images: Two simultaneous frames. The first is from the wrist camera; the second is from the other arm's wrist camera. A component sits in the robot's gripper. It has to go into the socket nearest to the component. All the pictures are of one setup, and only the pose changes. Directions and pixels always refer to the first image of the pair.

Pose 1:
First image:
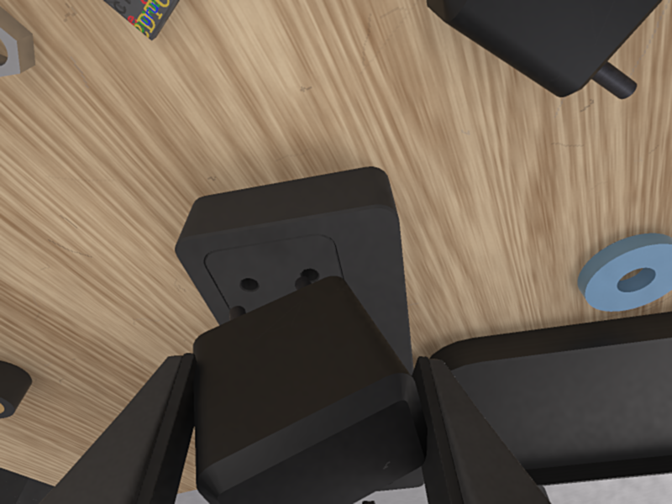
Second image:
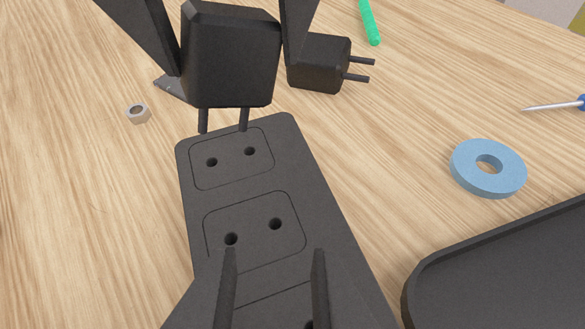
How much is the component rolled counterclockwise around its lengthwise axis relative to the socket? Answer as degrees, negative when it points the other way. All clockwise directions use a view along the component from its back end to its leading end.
4
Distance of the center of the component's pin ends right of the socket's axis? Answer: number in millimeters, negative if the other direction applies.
-2.0
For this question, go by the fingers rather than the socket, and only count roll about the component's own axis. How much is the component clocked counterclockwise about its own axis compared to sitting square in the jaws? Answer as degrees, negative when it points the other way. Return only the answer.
20
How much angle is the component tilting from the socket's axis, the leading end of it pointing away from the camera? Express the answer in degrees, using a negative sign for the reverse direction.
17
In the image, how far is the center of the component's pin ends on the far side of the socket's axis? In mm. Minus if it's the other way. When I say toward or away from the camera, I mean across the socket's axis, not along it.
-5.6
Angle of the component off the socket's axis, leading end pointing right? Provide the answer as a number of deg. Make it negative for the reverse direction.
-14
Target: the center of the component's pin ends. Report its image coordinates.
(270, 296)

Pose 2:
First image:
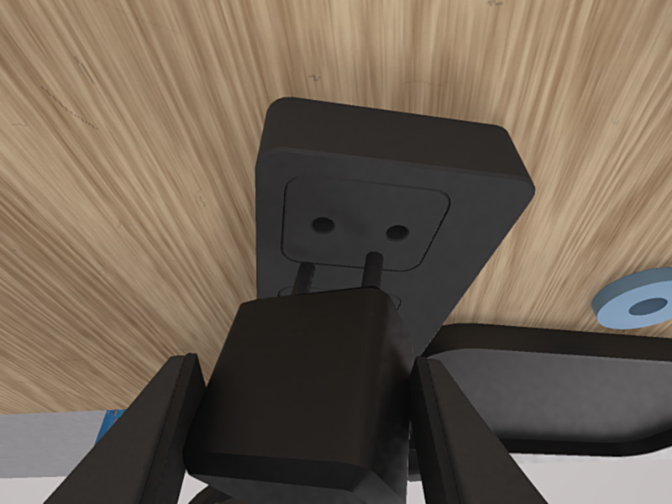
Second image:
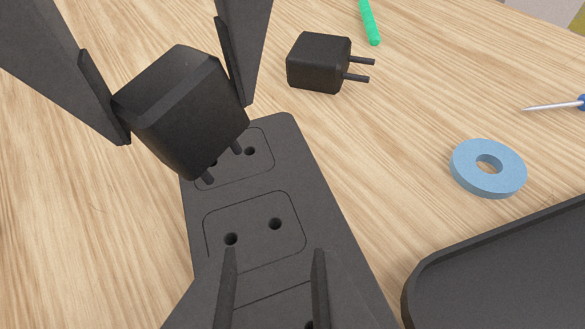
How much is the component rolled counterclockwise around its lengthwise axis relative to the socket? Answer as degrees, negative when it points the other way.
31
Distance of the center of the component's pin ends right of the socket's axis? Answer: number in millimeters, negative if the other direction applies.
-5.4
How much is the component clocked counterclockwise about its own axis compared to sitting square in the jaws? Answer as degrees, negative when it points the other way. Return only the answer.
27
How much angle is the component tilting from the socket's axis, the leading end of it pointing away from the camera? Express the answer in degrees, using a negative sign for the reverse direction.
3
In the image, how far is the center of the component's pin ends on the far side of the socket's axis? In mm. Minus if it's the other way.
7.4
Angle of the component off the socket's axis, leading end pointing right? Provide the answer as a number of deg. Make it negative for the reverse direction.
10
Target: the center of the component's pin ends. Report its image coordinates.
(340, 261)
